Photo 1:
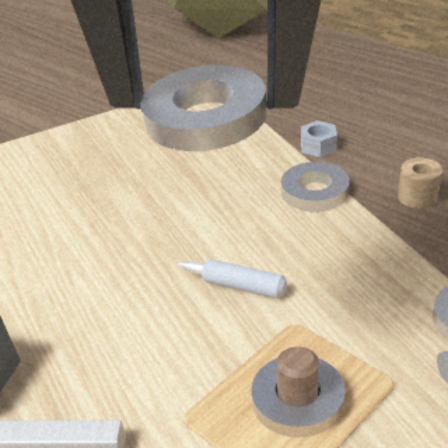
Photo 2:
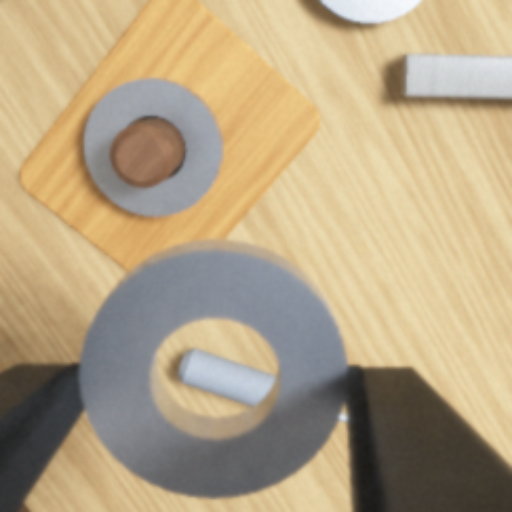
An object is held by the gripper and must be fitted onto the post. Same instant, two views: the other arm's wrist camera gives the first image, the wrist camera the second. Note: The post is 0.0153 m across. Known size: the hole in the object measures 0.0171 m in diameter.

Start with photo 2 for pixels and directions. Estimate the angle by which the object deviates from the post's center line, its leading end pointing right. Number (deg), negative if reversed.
-3
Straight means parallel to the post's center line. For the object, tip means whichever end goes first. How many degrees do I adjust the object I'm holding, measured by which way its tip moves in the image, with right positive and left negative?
3°
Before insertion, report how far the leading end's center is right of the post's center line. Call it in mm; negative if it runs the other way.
+26
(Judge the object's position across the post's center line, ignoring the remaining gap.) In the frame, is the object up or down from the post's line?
It's down from the line in the frame.
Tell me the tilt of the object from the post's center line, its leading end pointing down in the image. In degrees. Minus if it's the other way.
+1
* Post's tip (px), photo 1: [297, 358]
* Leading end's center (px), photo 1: [206, 117]
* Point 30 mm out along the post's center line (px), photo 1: [297, 296]
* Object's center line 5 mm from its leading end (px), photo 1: [203, 101]
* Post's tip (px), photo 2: [140, 157]
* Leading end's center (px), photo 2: [218, 361]
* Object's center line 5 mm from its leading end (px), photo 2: [216, 374]
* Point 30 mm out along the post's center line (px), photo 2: [111, 176]
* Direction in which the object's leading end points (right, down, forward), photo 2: [-0.08, -0.27, 0.96]
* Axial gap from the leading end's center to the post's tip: 84 mm
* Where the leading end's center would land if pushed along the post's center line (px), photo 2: [250, 231]
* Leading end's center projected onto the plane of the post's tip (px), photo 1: [228, 324]
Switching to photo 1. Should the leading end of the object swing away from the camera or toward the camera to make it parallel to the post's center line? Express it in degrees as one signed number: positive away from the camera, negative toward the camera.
-1
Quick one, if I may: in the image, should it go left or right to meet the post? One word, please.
right
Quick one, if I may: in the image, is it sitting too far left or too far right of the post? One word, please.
left
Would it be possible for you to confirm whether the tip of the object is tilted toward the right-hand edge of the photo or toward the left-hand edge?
It is tilted toward the right-hand edge.
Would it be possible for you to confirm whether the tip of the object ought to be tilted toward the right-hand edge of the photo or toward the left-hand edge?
It ought to be tilted toward the left-hand edge.
